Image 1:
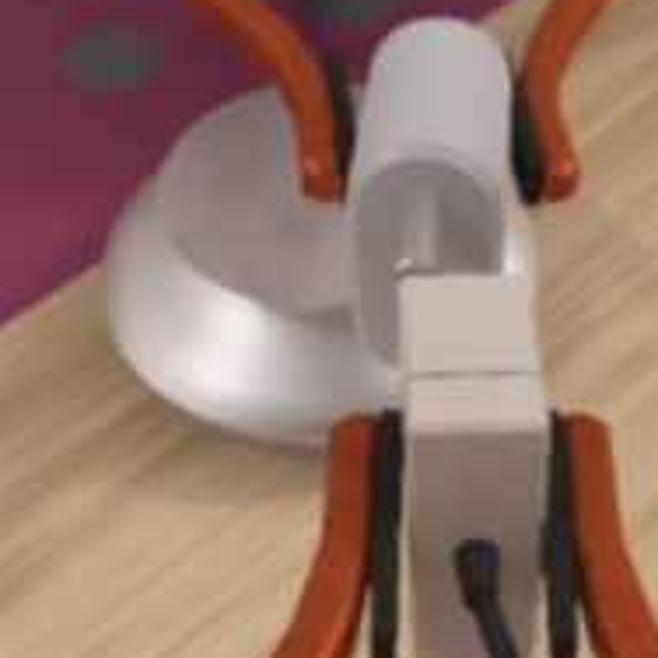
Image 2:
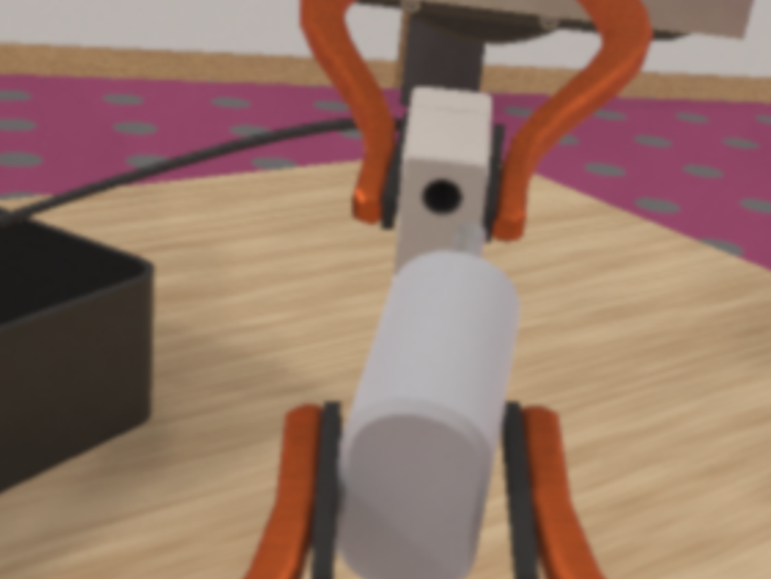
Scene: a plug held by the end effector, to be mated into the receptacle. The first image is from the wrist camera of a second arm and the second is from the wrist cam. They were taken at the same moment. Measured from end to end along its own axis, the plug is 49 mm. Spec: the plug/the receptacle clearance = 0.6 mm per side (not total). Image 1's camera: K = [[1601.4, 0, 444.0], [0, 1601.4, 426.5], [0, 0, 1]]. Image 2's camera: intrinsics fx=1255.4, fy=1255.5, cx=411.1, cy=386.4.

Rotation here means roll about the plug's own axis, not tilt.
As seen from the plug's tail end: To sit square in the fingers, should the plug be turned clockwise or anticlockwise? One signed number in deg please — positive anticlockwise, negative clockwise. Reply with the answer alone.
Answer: 5

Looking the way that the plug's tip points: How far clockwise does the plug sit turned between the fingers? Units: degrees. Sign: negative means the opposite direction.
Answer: 5

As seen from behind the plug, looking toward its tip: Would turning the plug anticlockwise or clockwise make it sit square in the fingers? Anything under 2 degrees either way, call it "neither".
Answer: Anticlockwise

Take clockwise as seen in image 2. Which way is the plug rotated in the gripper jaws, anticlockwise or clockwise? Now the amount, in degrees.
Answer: Clockwise, 5 degrees

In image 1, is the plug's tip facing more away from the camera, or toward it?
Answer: Toward
